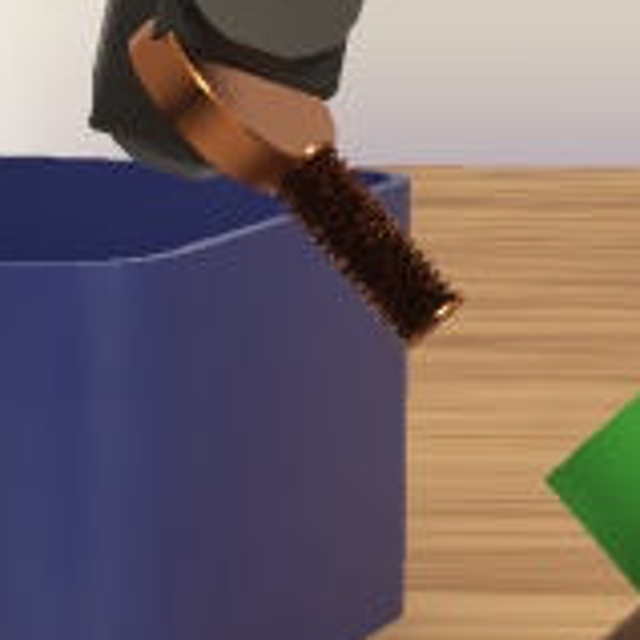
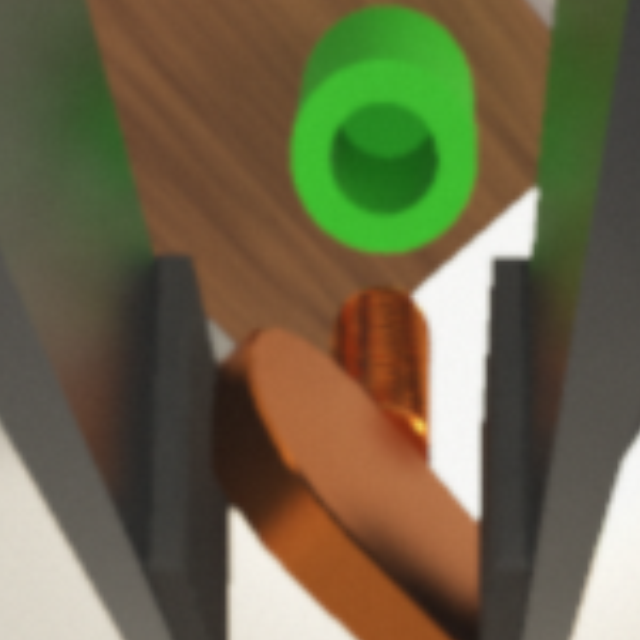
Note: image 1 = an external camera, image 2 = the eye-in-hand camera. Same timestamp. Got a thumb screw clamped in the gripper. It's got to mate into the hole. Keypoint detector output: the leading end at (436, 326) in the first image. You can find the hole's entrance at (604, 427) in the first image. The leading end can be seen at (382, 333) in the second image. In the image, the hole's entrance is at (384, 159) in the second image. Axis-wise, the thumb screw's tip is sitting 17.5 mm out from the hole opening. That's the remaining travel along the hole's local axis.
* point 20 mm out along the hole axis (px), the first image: (468, 267)
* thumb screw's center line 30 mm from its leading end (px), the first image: (232, 87)
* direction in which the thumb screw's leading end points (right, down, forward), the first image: [0.66, 0.74, -0.13]
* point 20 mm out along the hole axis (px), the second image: (379, 254)
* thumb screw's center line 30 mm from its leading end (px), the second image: (374, 529)
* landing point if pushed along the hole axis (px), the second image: (386, 246)
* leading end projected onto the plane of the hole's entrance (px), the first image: (556, 467)
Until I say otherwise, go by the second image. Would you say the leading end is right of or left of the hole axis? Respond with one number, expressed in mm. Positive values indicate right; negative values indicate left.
0.6
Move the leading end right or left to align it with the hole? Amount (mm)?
left, 0.6 mm
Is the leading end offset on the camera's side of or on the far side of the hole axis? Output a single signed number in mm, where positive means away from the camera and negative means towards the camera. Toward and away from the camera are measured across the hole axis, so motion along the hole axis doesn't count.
7.0
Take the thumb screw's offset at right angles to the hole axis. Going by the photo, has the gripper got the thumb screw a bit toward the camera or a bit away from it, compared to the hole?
A bit away from the camera, 7.0 mm.
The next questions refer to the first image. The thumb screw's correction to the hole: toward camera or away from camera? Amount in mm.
Away from camera, 3.9 mm.
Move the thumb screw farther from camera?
Yes
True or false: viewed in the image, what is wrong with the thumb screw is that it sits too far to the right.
False
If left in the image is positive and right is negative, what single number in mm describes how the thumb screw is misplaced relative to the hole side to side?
+5.9 mm
